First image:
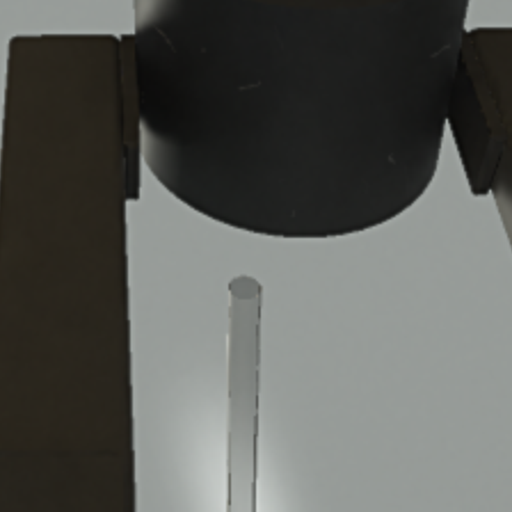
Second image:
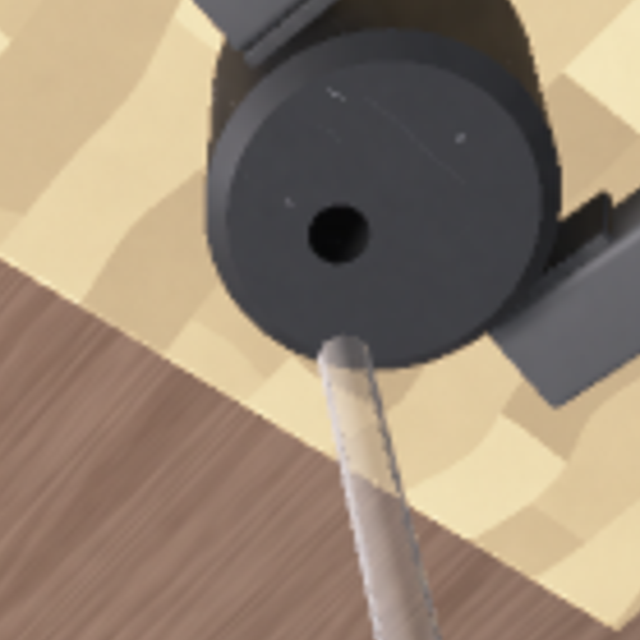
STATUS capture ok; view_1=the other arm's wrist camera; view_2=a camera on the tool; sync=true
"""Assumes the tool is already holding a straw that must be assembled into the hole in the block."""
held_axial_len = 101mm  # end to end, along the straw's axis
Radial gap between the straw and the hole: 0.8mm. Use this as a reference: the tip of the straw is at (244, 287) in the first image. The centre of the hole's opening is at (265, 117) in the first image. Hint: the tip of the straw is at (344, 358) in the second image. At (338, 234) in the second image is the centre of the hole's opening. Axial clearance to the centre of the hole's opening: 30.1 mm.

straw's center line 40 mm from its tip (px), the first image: (241, 477)
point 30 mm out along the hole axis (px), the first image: (252, 282)
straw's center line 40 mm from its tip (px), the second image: (397, 588)
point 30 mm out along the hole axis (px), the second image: (345, 373)
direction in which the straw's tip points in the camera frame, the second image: [-0.01, -0.60, 0.80]
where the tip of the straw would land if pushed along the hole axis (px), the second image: (337, 220)
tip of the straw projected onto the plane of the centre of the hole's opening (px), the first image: (256, 121)
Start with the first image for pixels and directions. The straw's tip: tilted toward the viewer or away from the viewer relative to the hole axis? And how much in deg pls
away, 4.0°
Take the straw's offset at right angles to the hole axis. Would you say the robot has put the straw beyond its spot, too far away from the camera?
No
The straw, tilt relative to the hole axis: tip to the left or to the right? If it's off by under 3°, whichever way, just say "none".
none
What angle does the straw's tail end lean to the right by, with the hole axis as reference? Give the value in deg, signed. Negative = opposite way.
2.2
